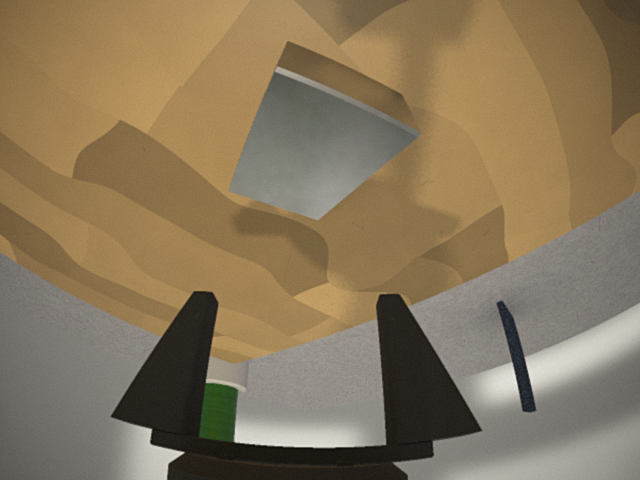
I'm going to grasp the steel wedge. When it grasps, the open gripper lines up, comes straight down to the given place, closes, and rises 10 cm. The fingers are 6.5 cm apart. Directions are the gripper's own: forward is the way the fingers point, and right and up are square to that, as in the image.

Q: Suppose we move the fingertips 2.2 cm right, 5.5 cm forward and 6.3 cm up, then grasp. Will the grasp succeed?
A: No

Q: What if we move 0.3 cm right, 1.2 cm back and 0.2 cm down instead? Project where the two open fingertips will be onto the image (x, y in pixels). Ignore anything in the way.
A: [219, 325] and [387, 328]
